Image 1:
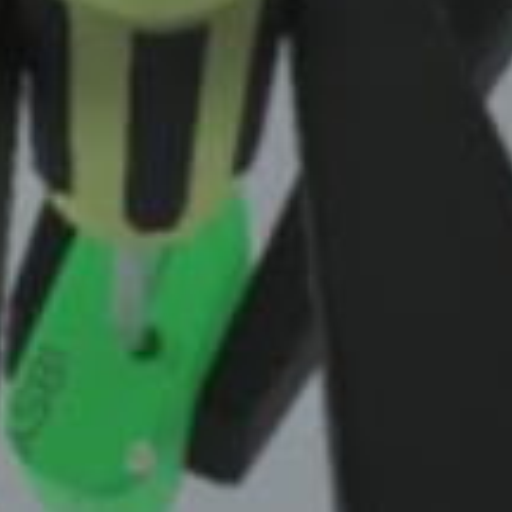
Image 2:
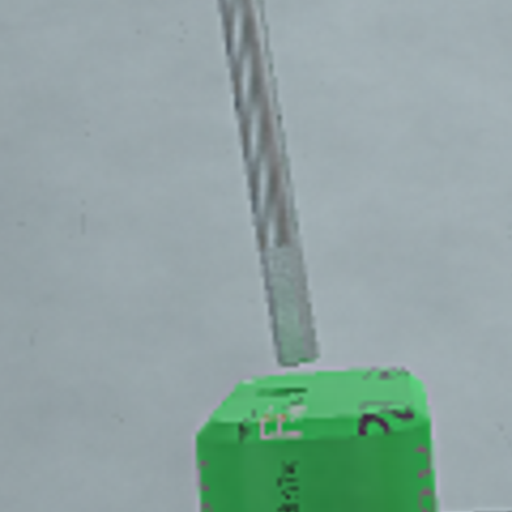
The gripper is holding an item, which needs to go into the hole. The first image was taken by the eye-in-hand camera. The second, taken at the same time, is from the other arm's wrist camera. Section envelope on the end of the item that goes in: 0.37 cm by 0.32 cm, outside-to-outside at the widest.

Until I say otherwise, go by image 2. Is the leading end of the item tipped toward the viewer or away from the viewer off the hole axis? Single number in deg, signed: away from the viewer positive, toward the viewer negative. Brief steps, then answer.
If it were straight, the item would be seen about 85° from end-on
It's seen about 84° from end-on
Its back end leans 85 - 84 = 1° toward the viewer, so its leading end points away from the viewer
Answer: 1
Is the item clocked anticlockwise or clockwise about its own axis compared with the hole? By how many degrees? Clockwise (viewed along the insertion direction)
Hard to tell from this view: somewhere between 3° clockwise and 30° anticlockwise. A closer look or another angle would help.
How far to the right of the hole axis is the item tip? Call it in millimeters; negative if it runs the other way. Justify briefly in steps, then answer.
Leading end at (298, 362), hole at (281, 391)
Gap along the axis ≈ 2.3 mm
Pushed straight in, it lands at (300, 389)
Its miss has a component of 19.1 px to the right
Scale that way ≈ 11.8 px/mm
Offset = 19.1 / 11.8 = 1.6 mm
Answer: 1.6
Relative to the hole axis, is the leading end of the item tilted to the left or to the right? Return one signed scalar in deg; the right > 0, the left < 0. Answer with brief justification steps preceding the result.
Leading end at (298, 362)
20 mm back along its center line: (261, 129)
If it were straight, that would be at (281, 127)
The difference has a component of 20.8 px to the left
At about 11.73 px/mm, that's 20.8 / 11.73 = 1.8 mm
Its back end leans asin(1.8 / 20) = 5° that way, so its leading end points to the right
Answer: 5
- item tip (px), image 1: (127, 336)
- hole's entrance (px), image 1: (144, 342)
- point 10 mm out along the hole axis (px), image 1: (138, 317)
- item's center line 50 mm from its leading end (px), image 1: (136, 190)
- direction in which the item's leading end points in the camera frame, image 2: [0.16, 0.99, -0.01]
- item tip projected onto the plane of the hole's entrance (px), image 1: (129, 342)
